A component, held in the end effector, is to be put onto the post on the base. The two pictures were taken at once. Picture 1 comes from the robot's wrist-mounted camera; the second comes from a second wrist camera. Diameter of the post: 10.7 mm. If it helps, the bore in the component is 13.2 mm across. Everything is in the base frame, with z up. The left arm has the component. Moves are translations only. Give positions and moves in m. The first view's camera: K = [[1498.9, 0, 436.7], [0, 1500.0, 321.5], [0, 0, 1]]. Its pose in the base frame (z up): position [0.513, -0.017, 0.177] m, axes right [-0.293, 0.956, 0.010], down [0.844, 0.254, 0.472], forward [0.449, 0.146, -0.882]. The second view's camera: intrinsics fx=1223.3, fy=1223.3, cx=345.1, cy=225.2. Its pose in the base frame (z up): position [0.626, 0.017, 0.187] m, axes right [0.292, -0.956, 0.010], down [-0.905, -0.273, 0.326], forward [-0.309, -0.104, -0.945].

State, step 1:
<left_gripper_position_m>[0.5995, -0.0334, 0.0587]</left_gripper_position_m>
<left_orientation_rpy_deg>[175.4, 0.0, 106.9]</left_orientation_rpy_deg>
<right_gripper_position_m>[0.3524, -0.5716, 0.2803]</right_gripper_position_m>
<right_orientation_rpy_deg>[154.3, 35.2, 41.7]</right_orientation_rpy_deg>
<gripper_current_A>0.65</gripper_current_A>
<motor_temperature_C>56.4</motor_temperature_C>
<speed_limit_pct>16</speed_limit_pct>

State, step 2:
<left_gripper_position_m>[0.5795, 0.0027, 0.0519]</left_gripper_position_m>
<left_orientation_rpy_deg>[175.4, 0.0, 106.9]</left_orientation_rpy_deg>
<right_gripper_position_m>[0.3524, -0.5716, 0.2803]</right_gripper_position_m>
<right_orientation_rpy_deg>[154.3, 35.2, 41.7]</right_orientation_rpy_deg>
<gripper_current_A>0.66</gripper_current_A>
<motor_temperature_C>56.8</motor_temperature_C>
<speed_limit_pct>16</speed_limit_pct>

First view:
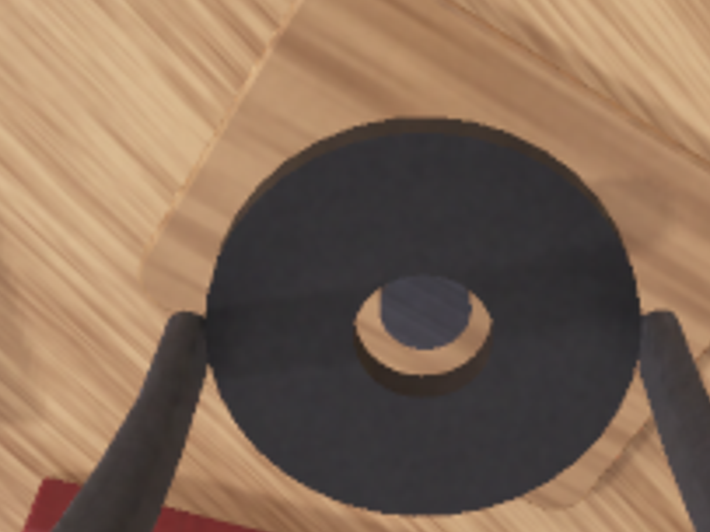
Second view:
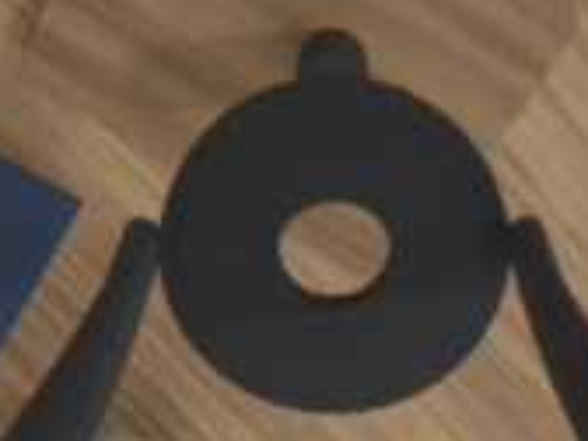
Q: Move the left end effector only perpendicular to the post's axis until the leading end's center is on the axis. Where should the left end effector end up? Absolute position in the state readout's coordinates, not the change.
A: [0.5913, 0.0065, 0.0519]
